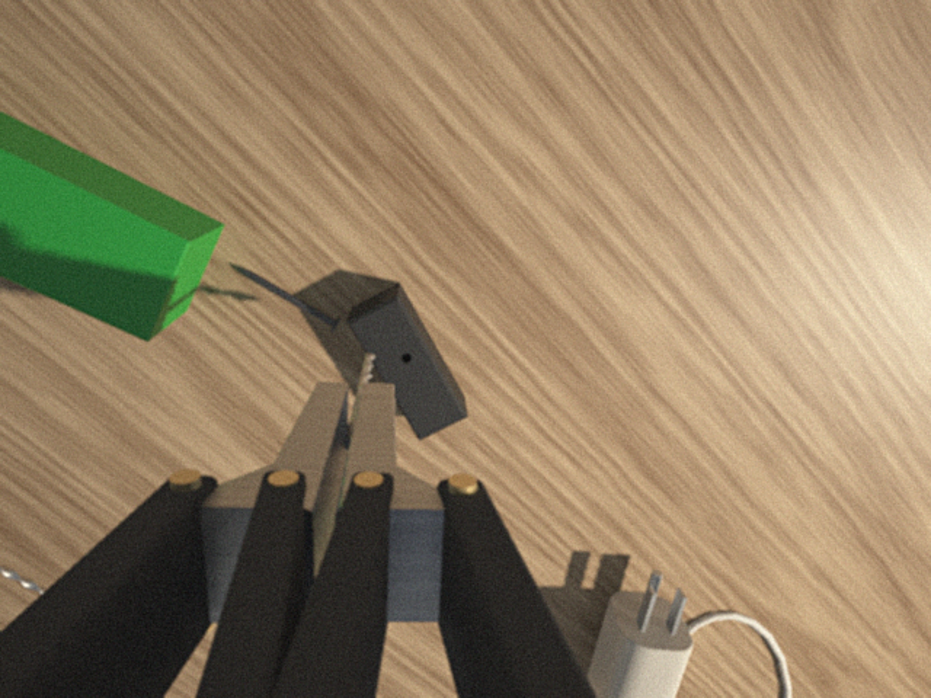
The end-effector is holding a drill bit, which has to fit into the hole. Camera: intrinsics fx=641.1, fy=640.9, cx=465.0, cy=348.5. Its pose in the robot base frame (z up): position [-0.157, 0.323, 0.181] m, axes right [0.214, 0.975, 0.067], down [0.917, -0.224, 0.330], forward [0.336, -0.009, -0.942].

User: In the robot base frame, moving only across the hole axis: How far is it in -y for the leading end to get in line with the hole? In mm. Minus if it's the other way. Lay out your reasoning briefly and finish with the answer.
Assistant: Move right ≈ 11.5 mm, along [0.37, 0.93, 0.00]
Move away from the camera ≈ 5.3 mm, along [0.93, -0.37, 0.00]
y: 11.5 × 0.93 + 5.3 × -0.37 = 8.7 mm
Answer: -8.7

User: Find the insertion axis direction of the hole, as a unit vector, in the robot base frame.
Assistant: [0.00, 0.00, -1.00]

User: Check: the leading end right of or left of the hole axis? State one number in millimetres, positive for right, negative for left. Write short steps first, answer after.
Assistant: Leading end at (370, 355), hole at (406, 358)
Gap along the axis ≈ 16.2 mm
Pushed straight in, it lands at (374, 339)
Its miss has a component of 34.7 px left
Scale that way ≈ 3.01 px/mm
Offset = 34.7 / 3.01 = 11.5 mm
Answer: -11.5

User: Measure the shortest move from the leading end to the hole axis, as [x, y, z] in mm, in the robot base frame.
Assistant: [9.1, 8.8, 0.0]

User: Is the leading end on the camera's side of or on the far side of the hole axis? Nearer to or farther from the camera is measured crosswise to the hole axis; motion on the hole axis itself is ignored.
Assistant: camera's side

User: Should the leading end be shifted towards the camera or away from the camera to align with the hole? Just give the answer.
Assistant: away
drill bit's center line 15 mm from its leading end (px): (366, 373)
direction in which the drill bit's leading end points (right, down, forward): [-0.07, -0.33, 0.94]
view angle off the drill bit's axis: 20°
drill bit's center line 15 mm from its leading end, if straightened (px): (366, 373)
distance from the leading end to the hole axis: 12.7 mm
